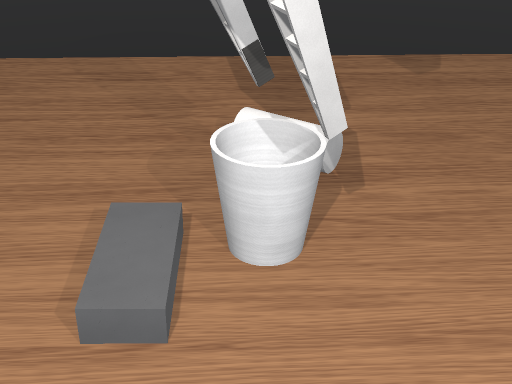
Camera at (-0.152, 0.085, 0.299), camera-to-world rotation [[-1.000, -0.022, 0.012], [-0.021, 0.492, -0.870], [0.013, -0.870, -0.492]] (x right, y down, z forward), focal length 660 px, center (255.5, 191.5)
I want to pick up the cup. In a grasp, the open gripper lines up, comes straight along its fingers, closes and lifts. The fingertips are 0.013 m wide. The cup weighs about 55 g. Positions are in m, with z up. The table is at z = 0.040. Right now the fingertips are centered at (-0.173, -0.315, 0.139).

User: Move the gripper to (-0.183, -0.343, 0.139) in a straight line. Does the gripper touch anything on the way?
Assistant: No
